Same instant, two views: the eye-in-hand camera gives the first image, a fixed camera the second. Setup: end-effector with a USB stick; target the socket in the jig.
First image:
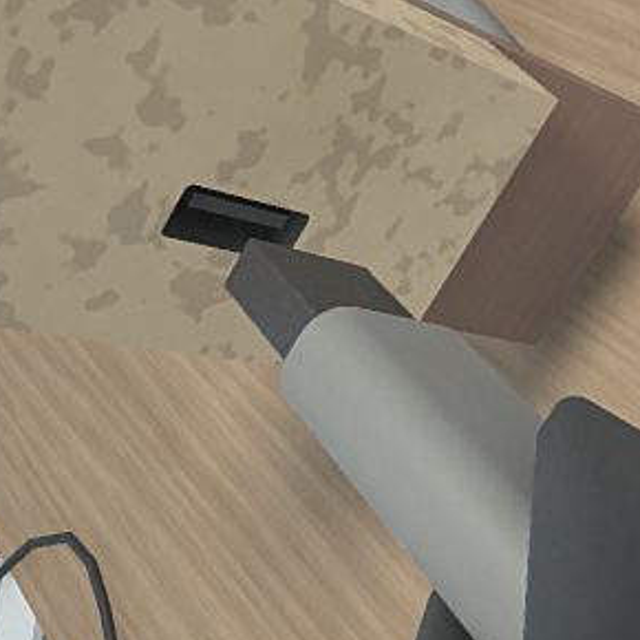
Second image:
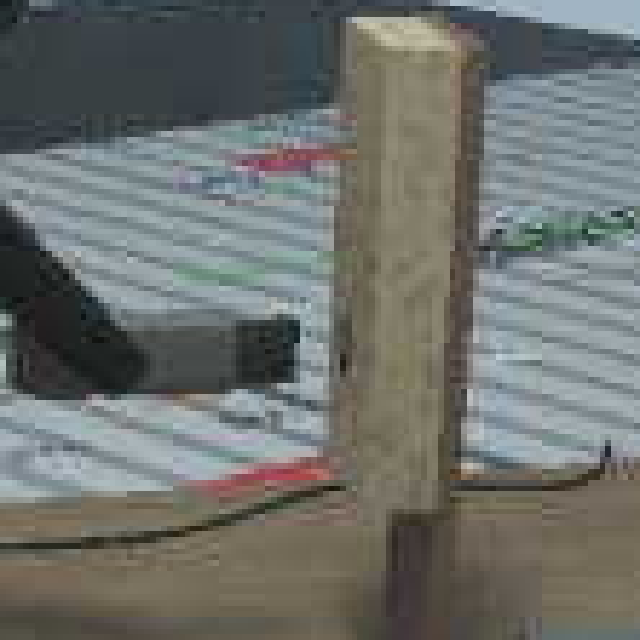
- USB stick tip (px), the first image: [296, 275]
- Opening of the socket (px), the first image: [238, 225]
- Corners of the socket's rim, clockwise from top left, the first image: [188, 182], [312, 215], [284, 263], [158, 235]
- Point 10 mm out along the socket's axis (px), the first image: [288, 292]
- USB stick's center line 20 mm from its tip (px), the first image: [429, 424]
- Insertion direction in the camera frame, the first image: [-0.58, -0.53, 0.63]
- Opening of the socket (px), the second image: [345, 346]
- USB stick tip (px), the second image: [295, 349]
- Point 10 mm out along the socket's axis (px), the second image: [292, 347]
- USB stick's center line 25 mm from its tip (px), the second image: [162, 353]
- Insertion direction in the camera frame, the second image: [0.98, -0.04, 0.17]
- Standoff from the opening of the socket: 9.8 mm
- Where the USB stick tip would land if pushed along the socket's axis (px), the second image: [346, 348]
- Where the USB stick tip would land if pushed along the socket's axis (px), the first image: [247, 210]
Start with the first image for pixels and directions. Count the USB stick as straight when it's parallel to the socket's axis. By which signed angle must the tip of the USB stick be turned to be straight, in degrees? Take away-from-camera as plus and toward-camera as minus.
-2°
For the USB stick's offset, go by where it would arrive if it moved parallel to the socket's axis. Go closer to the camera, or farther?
Farther.
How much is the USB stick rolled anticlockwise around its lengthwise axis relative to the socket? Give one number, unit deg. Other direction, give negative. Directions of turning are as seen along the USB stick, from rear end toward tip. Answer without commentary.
-1
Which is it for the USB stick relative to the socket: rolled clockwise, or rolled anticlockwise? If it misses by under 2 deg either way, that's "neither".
neither
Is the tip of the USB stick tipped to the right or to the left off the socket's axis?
Left
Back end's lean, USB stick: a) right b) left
a
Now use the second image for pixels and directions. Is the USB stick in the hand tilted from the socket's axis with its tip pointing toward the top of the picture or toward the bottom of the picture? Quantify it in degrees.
1 deg up
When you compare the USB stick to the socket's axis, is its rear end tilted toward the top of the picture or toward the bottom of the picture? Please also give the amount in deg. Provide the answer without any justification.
1 deg down
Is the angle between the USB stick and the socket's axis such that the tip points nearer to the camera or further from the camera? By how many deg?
3 deg further
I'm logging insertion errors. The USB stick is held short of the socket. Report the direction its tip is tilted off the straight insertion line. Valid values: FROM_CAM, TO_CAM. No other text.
FROM_CAM
